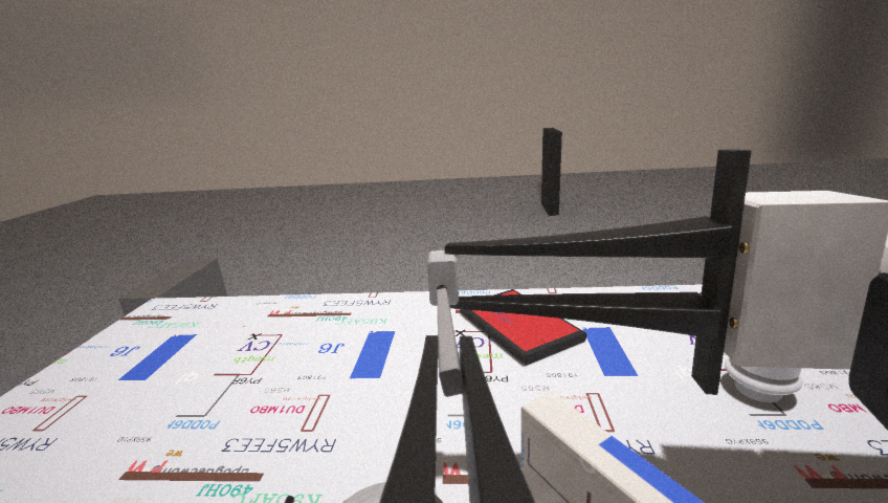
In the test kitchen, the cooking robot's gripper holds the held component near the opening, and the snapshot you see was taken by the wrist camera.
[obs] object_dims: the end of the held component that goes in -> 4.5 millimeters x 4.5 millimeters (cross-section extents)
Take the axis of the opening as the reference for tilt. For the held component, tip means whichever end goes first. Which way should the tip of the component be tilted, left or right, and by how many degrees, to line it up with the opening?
Right, 2.1 degrees
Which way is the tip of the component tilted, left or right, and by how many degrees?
Left, 2.1 degrees
